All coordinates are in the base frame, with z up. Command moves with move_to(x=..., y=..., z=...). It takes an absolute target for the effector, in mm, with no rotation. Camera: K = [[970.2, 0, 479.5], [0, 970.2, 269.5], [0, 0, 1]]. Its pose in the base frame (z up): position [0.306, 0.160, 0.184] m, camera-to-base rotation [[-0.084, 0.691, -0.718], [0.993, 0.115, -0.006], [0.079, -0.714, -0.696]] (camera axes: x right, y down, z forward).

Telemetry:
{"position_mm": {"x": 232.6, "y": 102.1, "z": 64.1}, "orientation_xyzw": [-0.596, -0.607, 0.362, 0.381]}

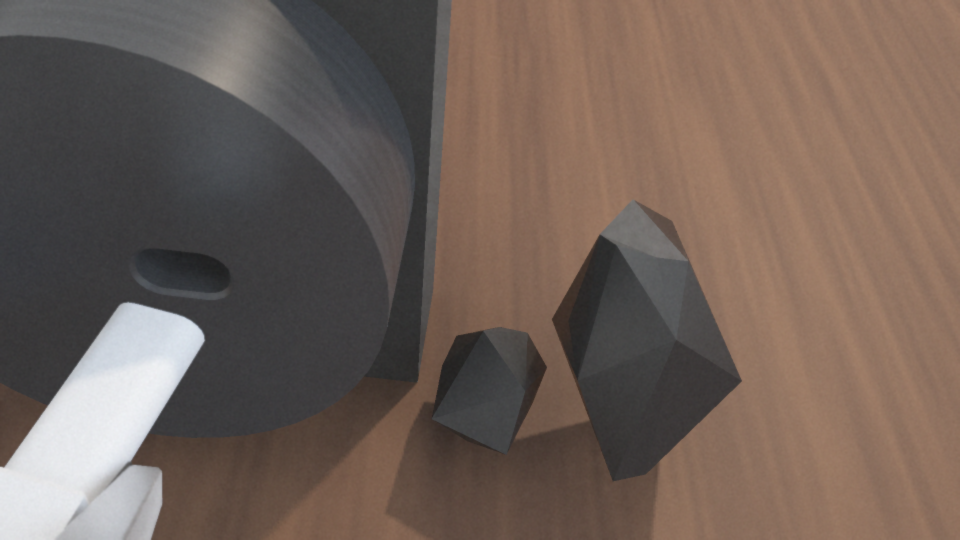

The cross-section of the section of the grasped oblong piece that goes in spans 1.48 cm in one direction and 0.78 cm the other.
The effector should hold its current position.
move_to(x=232.6, y=102.1, z=64.1)
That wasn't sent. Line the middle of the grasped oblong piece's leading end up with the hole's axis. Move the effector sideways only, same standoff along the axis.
move_to(x=232.6, y=100.1, z=60.0)
